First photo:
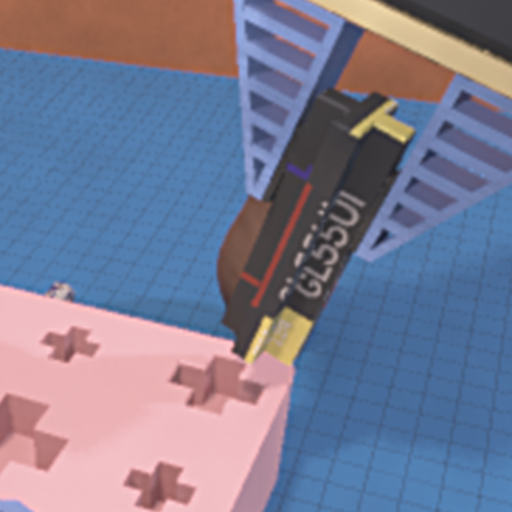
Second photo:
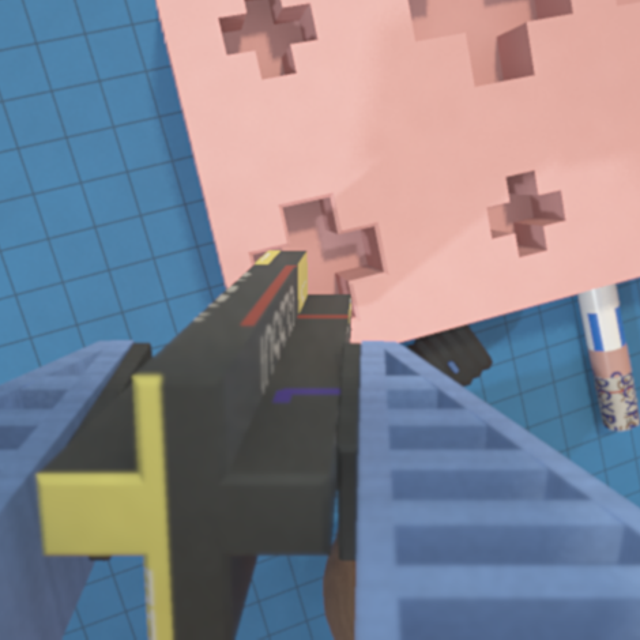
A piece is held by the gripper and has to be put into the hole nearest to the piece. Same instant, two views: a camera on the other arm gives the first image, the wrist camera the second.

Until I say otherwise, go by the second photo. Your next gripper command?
Swing the piece's rear end 14 degrees to the right, pivoting on its leading end. Roll it 12 degrees anticlockwise, as seen from its rear end. Shift the piece 8.2 mm to the right and 6.7 mm toward the top of the picture. Then slide it straight in.
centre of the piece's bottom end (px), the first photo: (259, 340)
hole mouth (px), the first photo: (216, 382)
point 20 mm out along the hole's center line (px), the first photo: (222, 324)
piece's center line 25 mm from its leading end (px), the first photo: (292, 270)
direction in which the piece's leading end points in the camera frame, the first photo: [-0.17, 0.67, 0.72]
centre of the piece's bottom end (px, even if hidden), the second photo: (289, 311)
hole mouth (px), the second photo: (320, 264)
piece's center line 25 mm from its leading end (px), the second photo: (269, 350)
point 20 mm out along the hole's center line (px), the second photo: (341, 277)
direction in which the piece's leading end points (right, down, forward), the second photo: [0.00, -0.16, 0.99]
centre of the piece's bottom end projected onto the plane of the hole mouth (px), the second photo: (280, 298)
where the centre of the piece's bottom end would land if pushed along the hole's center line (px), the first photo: (254, 380)

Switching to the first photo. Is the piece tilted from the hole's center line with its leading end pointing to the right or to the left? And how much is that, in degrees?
left, 14 degrees

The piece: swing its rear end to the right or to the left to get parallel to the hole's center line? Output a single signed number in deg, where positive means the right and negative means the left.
-14

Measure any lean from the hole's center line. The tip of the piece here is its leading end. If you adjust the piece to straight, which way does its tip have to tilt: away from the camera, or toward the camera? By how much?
Toward the camera, 4 degrees
